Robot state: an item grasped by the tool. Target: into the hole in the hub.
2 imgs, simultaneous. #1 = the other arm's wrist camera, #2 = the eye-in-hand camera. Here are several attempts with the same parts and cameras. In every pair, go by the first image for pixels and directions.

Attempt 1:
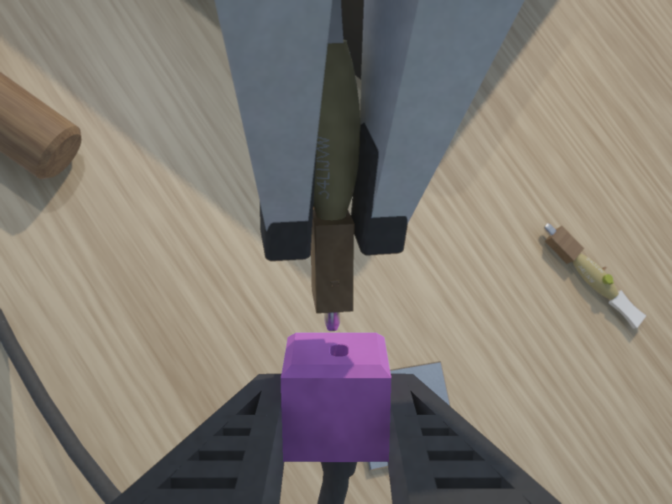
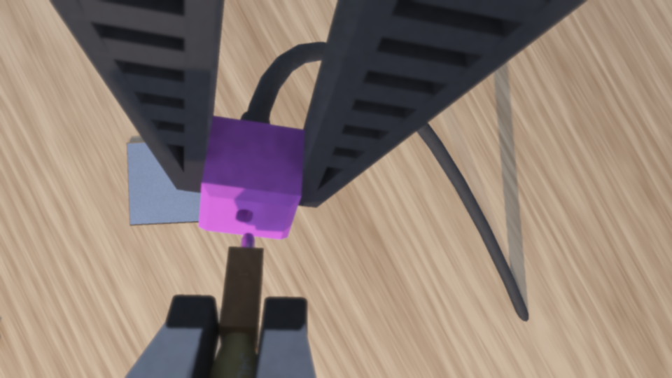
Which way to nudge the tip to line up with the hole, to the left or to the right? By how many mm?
right, 1.1 mm
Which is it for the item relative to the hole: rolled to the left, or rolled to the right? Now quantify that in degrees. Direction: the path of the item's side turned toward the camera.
right, 7°
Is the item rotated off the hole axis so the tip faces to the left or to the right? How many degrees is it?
0°
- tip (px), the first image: (331, 327)
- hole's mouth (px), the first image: (339, 349)
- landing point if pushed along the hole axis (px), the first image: (331, 347)

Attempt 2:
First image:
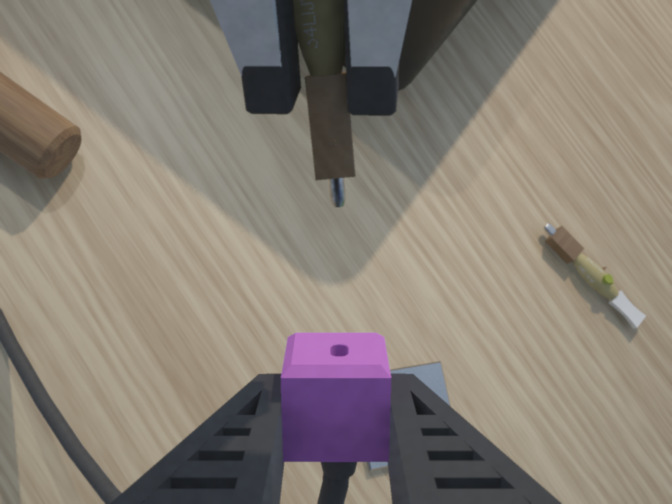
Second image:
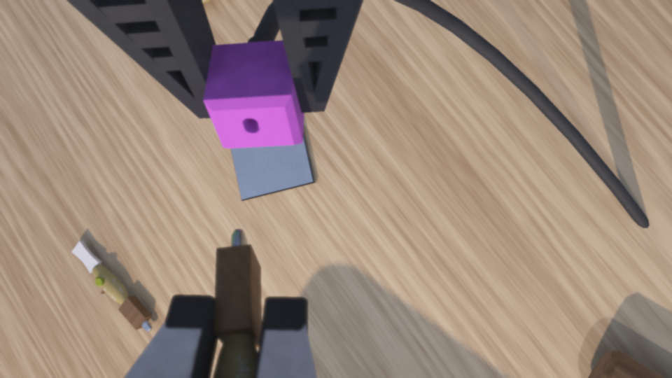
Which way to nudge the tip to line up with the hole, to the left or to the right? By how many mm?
right, 0.1 mm
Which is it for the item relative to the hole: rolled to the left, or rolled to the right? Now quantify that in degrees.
0°
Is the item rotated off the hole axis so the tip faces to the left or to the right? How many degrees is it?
right, 5°
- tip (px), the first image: (338, 205)
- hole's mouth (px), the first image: (339, 349)
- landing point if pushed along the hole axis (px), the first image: (338, 350)

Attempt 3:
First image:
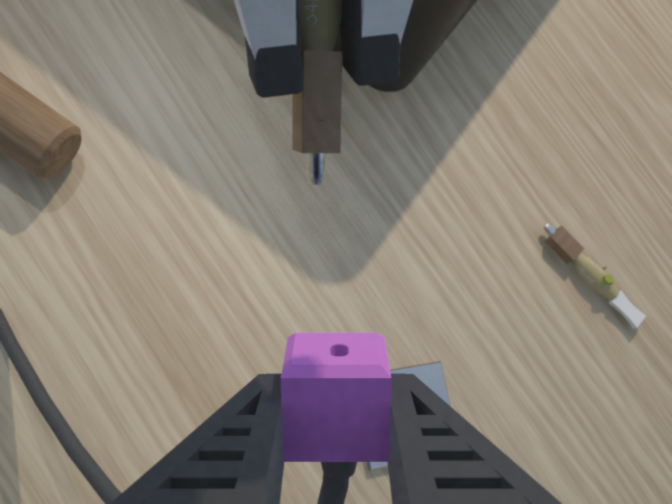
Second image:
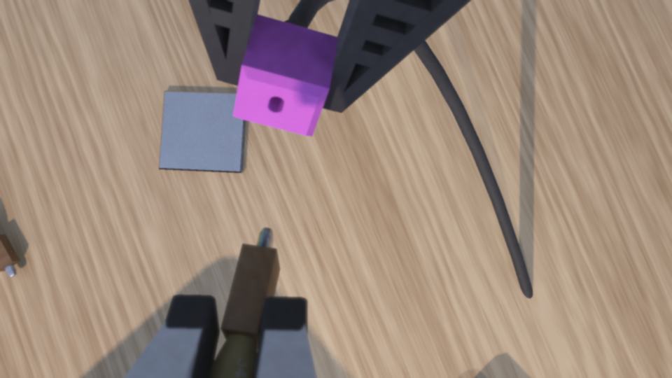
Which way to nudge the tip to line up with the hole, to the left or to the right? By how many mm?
right, 3.5 mm
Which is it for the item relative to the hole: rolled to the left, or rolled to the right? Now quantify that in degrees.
right, 13°
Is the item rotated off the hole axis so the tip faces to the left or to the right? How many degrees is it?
left, 1°
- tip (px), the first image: (315, 183)
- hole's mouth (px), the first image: (339, 349)
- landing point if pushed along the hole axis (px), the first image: (317, 344)

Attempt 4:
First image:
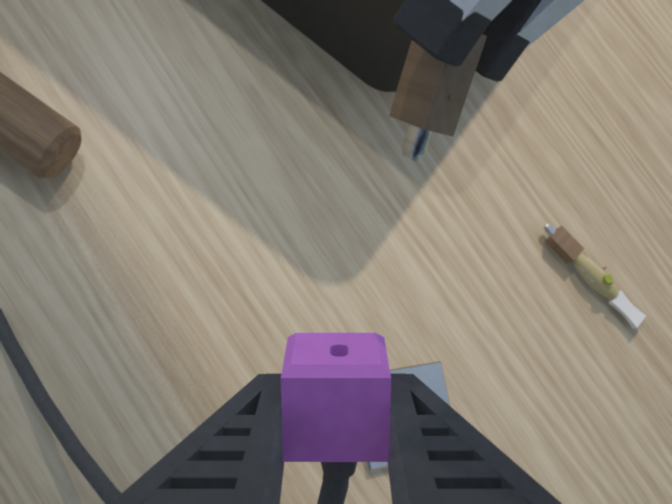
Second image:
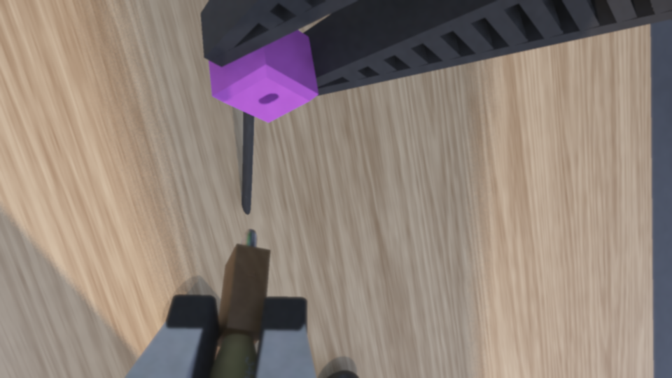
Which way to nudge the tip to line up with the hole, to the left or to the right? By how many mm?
left, 10.2 mm
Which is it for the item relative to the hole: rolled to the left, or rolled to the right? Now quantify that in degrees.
right, 32°
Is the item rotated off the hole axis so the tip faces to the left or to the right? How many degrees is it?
left, 16°
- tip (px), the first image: (410, 158)
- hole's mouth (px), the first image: (339, 349)
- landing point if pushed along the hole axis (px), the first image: (403, 349)

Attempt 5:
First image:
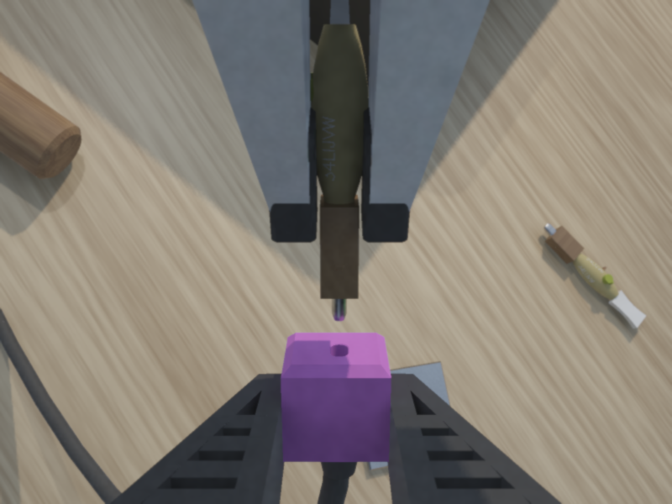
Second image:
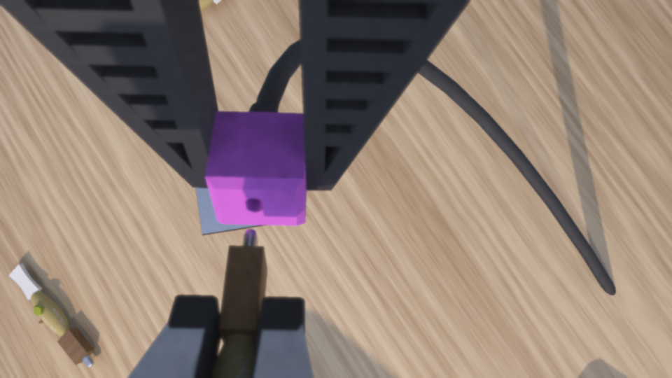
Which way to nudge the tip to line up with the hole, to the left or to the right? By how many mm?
0.0 mm
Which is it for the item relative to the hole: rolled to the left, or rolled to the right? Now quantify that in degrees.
0°
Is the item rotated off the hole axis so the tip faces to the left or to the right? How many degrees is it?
0°
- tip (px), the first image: (339, 317)
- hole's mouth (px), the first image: (339, 349)
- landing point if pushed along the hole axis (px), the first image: (339, 349)
